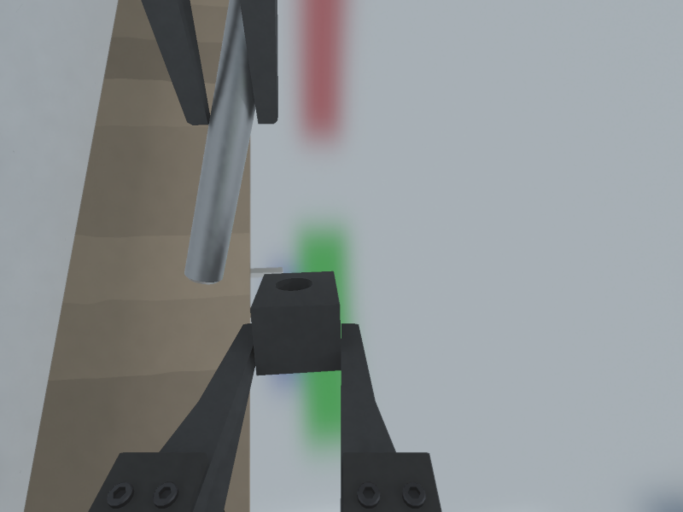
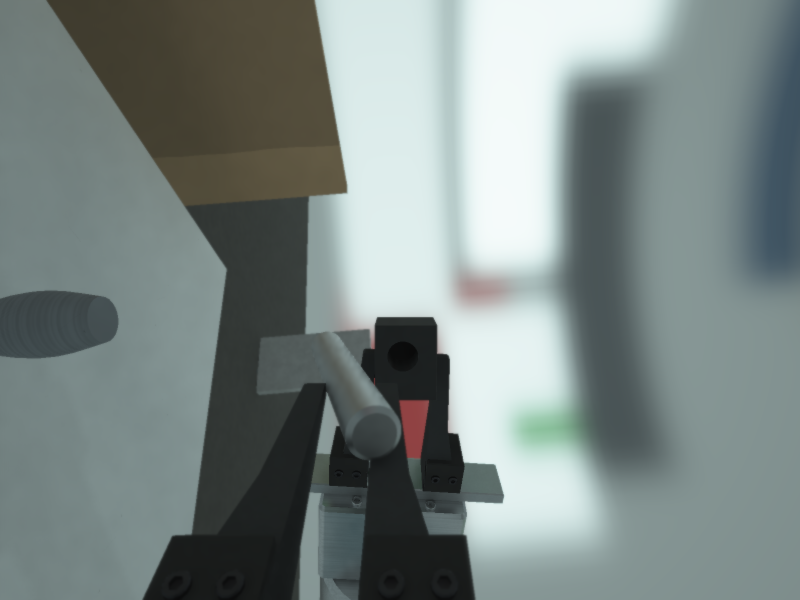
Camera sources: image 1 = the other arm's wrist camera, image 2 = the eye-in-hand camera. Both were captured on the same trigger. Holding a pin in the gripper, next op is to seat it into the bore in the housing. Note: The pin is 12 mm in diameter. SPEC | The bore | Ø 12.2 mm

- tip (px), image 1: [203, 278]
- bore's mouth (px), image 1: [294, 284]
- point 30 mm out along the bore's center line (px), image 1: [288, 189]
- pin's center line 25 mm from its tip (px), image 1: [216, 204]
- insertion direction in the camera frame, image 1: [0.02, 0.96, 0.28]
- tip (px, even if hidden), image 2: [326, 346]
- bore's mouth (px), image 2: [402, 356]
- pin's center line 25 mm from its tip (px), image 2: [335, 362]
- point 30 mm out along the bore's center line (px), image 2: [403, 380]
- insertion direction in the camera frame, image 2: [0.00, -0.14, 0.99]
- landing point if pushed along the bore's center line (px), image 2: [327, 345]
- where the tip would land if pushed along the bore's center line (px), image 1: [203, 283]
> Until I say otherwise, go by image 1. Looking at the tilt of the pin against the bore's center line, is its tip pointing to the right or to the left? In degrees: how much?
16° left
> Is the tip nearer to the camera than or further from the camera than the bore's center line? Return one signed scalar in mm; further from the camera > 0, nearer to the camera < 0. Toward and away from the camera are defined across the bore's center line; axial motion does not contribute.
+10.3
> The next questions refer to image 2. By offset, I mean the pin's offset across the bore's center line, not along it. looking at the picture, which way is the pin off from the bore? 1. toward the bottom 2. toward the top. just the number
2
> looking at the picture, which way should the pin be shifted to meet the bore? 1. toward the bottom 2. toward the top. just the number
1
